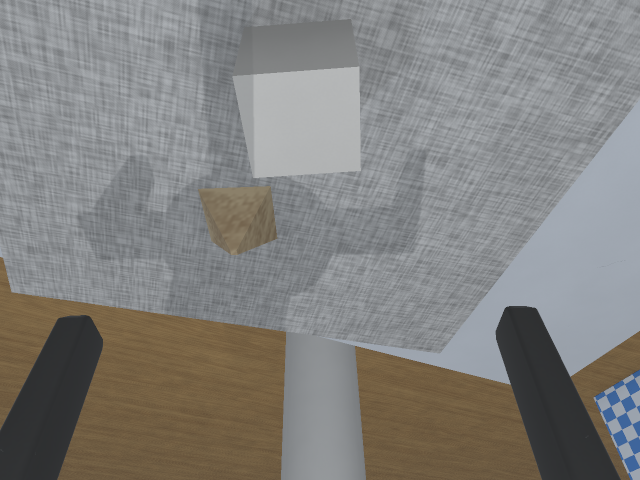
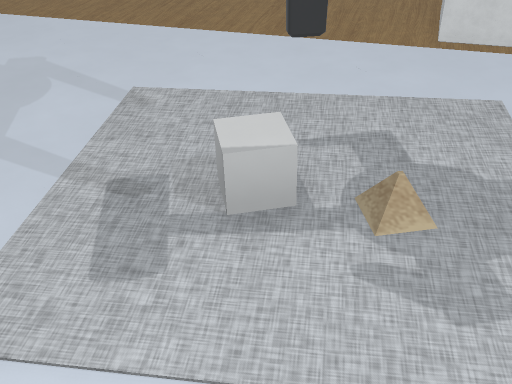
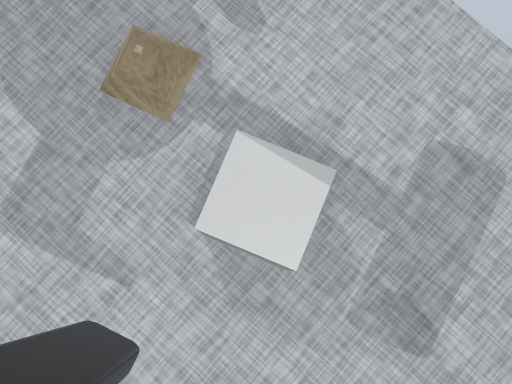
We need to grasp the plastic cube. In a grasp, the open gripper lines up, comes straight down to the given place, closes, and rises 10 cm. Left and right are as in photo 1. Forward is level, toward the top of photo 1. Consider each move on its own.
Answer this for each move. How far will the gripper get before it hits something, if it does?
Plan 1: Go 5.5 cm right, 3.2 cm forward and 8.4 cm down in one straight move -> About 8.9 cm
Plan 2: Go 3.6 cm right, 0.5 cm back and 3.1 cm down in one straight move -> All the way
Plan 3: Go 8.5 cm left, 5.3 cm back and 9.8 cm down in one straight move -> About 13.0 cm
